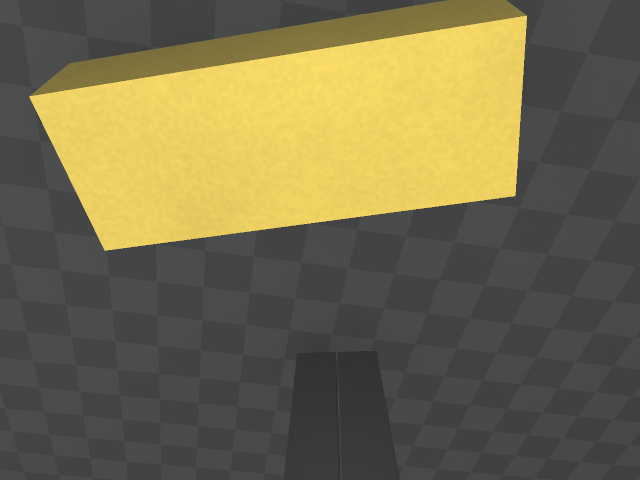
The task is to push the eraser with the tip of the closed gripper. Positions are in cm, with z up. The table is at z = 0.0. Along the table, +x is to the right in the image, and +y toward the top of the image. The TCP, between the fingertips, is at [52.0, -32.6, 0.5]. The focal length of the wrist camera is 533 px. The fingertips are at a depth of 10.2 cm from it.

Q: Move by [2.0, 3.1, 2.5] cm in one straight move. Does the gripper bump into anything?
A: No
